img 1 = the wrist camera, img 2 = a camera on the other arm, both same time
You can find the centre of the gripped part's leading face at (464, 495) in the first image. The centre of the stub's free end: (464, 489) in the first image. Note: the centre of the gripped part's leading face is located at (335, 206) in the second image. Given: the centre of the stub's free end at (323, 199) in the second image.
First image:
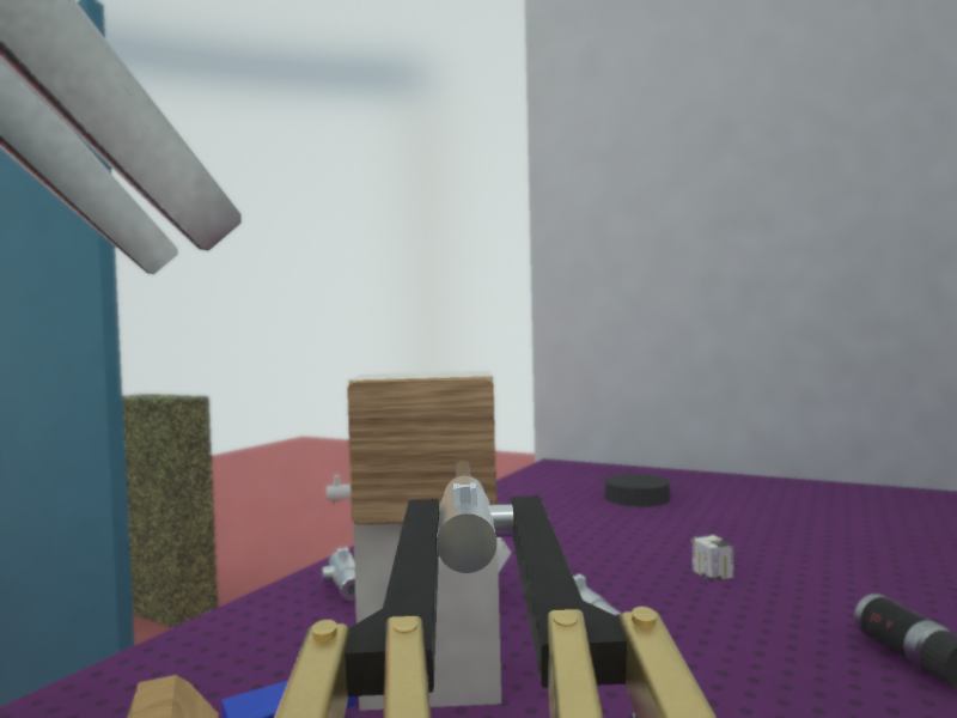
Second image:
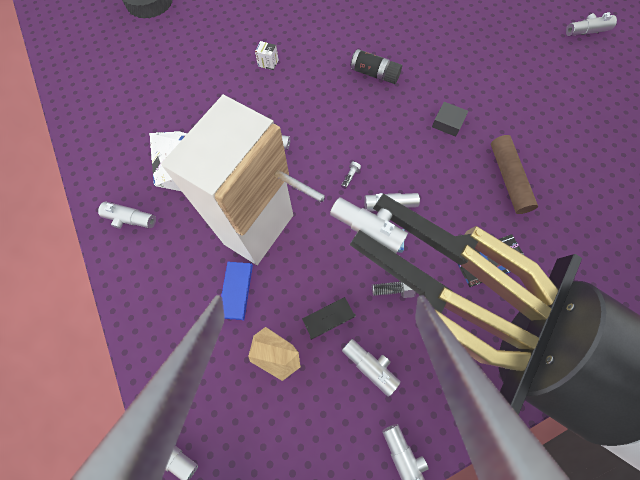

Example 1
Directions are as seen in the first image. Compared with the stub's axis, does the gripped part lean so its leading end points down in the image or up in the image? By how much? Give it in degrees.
0°
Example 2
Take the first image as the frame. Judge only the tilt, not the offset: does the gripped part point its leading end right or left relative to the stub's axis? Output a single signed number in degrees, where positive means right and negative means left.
0
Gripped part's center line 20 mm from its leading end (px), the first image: (465, 513)
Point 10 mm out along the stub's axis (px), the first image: (464, 497)
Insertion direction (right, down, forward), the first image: [-0.04, -0.04, 1.00]
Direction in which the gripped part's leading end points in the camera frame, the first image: [-0.03, -0.04, 1.00]
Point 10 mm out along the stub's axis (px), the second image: (337, 207)
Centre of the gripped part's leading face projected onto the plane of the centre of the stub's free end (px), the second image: (323, 199)
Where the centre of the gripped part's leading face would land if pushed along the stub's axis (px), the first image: (464, 489)
